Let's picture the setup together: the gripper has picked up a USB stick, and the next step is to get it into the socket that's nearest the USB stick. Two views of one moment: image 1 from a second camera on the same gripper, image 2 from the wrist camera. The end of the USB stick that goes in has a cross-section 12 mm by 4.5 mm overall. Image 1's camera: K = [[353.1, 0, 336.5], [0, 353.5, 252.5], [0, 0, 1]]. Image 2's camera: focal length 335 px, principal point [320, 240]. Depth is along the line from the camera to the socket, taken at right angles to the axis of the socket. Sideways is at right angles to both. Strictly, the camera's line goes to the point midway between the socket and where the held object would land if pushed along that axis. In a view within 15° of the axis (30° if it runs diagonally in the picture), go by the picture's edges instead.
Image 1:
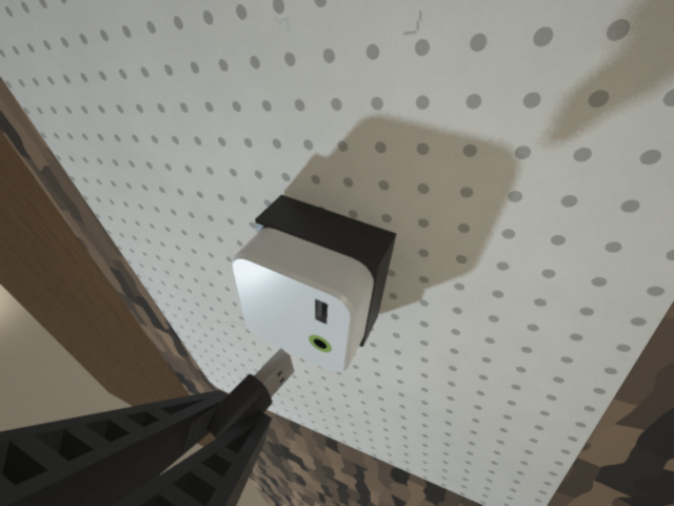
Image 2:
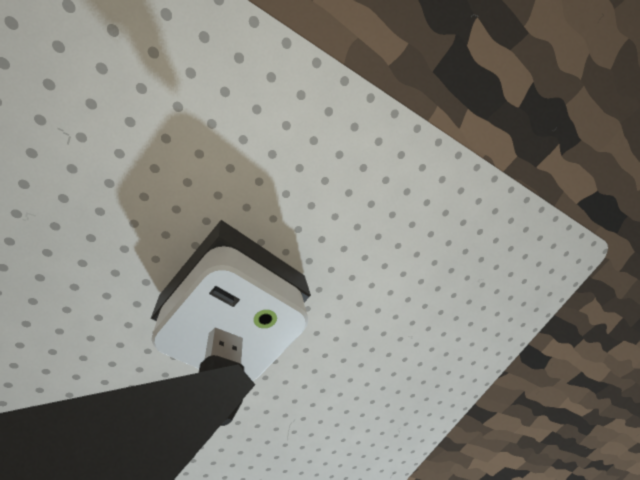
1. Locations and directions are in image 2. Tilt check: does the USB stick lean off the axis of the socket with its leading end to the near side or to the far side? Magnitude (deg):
14 deg to the near side
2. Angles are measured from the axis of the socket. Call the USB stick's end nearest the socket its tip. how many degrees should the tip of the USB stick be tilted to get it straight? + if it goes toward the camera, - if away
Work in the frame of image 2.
-14°
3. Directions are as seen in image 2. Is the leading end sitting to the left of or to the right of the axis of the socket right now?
right
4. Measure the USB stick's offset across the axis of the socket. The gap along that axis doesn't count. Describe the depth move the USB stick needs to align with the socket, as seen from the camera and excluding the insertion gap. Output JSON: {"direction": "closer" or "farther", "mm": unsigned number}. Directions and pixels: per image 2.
{"direction": "closer", "mm": 3}
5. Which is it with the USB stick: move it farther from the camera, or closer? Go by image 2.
Move it closer to the camera, 3 mm.
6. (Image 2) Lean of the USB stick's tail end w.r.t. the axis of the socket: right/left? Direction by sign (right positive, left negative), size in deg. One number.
-2
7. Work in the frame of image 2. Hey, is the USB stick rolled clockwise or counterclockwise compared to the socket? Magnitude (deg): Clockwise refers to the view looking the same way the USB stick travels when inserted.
2 deg counterclockwise
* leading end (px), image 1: [288, 359]
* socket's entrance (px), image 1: [321, 312]
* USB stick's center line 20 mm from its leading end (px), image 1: [242, 408]
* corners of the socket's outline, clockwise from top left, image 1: [315, 298], [327, 304], [326, 324], [314, 319]
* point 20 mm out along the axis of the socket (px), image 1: [292, 356]
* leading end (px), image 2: [226, 335]
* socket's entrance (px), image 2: [224, 296]
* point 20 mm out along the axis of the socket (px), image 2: [222, 328]
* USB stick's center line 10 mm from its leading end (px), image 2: [223, 359]
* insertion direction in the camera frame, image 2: [-0.21, -0.43, 0.88]
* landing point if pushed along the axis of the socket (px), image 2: [228, 302]
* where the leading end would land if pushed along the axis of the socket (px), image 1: [317, 314]
